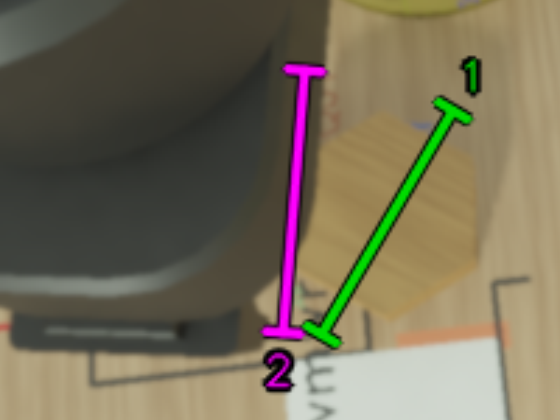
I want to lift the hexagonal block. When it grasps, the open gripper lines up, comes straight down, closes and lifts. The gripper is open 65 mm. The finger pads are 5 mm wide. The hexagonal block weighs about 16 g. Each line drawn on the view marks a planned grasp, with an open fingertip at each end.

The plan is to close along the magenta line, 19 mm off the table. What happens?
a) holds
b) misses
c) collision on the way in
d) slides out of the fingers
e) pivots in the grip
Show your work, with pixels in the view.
Open fingertips: (283, 332) and (304, 70)
Way in: clear.
Between the pads: nothing. They close 3 mm short of it.
Answer: b
